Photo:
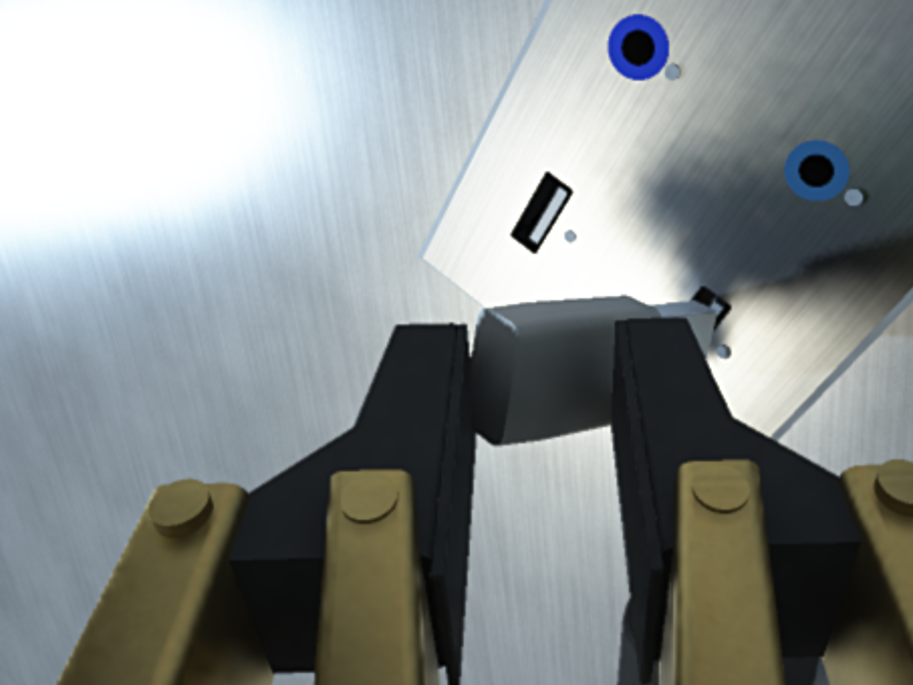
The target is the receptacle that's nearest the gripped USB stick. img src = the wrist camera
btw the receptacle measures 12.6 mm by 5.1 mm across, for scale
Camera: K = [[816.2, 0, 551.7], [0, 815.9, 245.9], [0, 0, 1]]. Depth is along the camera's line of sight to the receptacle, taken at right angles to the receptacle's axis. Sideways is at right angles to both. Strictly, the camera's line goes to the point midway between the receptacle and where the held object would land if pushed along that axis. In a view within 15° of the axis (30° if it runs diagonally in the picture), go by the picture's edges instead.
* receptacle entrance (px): (692, 327)
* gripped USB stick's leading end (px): (696, 347)
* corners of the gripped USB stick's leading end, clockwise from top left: (692, 299), (718, 310), (699, 395), (675, 382)
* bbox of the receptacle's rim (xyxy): [654, 284, 733, 368]
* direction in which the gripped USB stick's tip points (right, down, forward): [0.77, -0.01, 0.64]
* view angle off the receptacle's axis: 30°
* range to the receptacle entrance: 11.5 cm
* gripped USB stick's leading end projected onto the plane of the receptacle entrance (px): (704, 335)
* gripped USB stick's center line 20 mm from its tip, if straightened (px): (647, 425)
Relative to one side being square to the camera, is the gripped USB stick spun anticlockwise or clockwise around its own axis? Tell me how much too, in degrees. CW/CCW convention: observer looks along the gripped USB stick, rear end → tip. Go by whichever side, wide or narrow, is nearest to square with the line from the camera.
27° clockwise
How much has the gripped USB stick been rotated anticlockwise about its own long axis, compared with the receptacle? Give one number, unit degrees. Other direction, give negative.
27
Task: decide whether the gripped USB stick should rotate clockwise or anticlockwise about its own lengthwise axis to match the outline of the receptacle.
clockwise
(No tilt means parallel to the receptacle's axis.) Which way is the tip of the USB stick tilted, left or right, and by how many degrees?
Right, 30 degrees
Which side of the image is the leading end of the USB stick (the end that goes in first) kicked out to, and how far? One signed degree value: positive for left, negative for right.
-30°
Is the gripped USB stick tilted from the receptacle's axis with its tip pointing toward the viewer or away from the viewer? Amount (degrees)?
1° away
